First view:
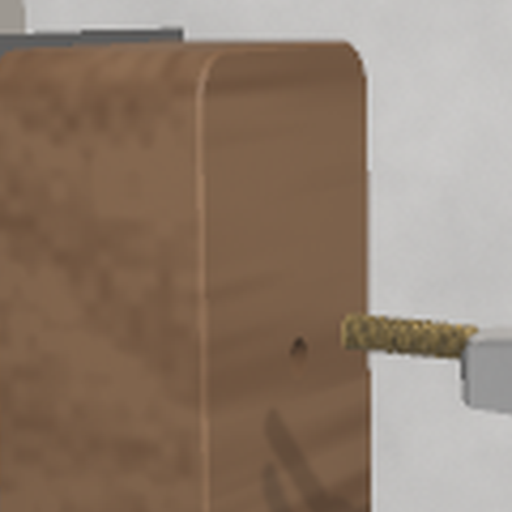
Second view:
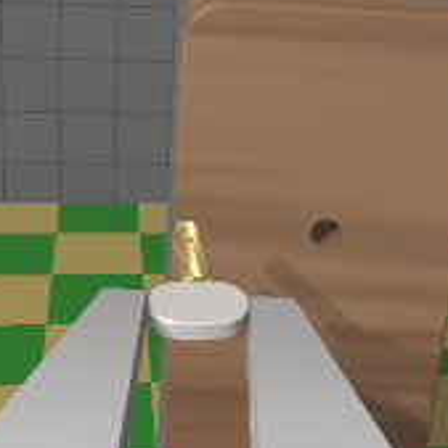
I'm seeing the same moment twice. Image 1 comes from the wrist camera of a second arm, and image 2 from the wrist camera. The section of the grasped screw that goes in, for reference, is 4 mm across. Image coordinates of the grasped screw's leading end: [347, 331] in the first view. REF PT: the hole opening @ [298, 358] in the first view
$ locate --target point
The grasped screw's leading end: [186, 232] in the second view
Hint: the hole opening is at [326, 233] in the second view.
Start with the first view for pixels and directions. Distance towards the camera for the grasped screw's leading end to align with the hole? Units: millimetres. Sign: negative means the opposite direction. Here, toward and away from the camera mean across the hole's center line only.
-23

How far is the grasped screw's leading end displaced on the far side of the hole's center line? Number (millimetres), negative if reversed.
-23

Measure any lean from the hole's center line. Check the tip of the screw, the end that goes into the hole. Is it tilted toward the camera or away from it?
Toward the camera

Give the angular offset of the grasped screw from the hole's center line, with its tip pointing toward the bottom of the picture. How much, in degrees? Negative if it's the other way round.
-2.6
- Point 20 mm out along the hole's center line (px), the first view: [458, 367]
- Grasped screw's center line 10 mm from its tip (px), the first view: [438, 340]
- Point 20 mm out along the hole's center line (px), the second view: [343, 298]
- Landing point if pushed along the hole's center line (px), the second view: [188, 186]
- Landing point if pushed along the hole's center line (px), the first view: [212, 324]

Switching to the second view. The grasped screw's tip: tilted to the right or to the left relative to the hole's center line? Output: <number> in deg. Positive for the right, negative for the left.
-4.5

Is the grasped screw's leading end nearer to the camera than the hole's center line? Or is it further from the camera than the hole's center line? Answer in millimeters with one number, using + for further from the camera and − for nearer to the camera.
-11

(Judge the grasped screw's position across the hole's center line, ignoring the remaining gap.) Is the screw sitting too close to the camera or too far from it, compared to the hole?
Too close
